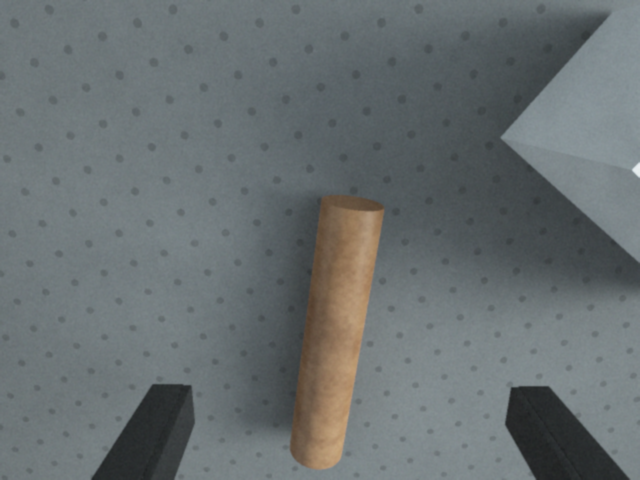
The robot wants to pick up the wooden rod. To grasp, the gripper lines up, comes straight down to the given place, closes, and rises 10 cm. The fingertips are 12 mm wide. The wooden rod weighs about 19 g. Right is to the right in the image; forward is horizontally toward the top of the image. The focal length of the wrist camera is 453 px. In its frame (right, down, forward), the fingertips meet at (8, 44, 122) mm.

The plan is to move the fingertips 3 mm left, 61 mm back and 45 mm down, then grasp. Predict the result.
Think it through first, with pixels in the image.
Open fingertips: (228, 457) and (436, 458)
Their height above the table: 4 mm
Way in: clear.
Between the pads: nothing. They close 3 mm to the side of it.
Answer: The fingers miss it, and close on air.

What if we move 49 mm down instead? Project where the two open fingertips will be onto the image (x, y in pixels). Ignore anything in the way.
(228, 317) and (454, 318)

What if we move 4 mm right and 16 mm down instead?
(221, 368) and (499, 370)

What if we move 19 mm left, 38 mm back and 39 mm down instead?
(179, 419) and (403, 420)

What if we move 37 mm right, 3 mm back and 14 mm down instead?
(330, 379) and (608, 381)

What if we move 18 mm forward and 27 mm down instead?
(211, 297) and (479, 299)

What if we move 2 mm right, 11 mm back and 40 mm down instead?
(229, 356) and (462, 358)

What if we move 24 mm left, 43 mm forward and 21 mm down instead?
(112, 227) and (411, 230)

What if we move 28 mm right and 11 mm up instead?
(298, 431) and (639, 433)
